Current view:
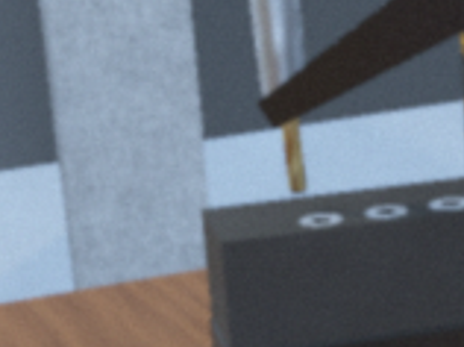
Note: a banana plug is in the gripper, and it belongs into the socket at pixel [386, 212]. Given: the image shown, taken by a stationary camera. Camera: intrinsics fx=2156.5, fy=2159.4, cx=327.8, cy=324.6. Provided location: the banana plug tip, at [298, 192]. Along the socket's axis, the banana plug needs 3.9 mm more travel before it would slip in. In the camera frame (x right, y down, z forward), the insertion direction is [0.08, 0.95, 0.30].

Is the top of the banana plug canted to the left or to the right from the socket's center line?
Left
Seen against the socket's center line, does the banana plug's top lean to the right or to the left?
Left
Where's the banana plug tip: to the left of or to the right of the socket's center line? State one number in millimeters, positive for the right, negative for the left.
-18.0
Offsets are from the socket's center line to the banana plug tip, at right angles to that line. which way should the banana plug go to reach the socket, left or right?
right
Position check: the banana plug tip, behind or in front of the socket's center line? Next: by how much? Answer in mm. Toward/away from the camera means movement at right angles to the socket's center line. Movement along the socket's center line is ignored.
Unclear from this view: probably between 3.0 mm behind and 14.0 mm behind. A closer look or another angle would help.
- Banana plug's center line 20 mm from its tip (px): [286, 99]
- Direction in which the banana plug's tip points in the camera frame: [0.12, 0.95, 0.29]
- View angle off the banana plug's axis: 76.7°
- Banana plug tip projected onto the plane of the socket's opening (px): [300, 210]
